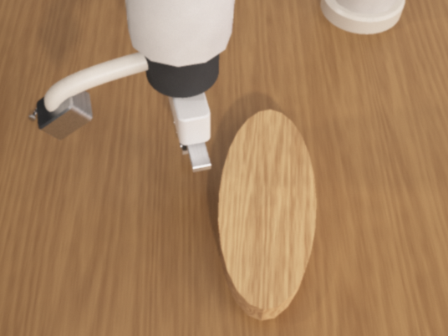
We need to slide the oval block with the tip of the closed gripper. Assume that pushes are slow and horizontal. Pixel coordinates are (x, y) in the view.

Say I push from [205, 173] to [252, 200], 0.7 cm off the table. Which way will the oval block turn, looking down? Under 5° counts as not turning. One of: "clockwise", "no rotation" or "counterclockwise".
no rotation

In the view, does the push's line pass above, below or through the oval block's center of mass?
Through it
